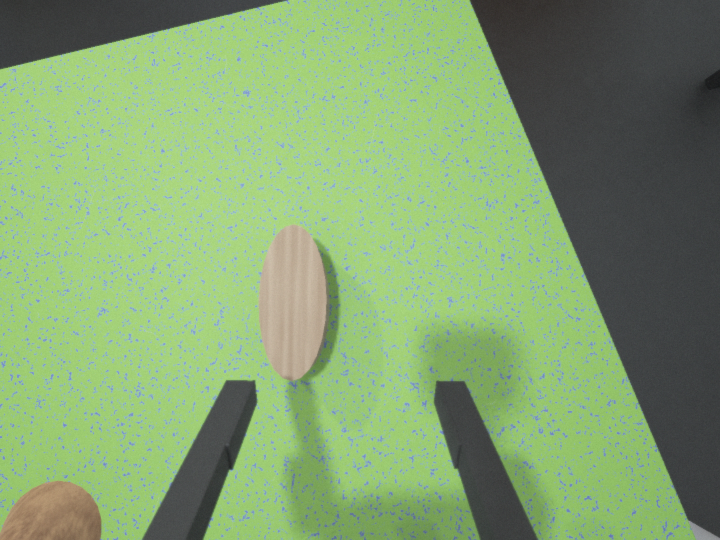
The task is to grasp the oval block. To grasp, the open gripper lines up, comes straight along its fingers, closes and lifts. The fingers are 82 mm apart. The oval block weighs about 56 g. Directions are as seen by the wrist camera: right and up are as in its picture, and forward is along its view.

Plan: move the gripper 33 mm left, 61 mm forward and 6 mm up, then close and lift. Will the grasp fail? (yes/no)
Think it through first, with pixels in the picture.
Open fingertips: (232, 348) and (362, 348)
Their height above the table: 14 mm
Way in: clear.
The fingers overlap it by 24 mm from their tips.
Width at the pads: 33 mm
Once gripped, the pads press on it about 20° from head-on.
Weight: about 56 g
Center of mass: (296, 301)
The pads can hold that.
Answer: no

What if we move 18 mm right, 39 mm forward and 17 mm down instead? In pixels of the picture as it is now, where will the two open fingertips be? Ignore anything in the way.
(309, 396) and (452, 396)

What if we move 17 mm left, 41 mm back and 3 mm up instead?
(170, 425) and (411, 425)

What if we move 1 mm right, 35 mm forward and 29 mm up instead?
(276, 317) and (422, 318)

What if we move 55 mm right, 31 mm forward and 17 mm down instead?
(374, 402) and (522, 402)

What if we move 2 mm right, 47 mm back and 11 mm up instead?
(218, 408) and (471, 409)

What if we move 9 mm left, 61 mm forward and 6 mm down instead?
(270, 366) and (399, 367)

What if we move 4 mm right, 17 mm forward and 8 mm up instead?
(274, 364) and (435, 364)

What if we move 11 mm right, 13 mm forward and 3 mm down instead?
(285, 388) and (450, 388)
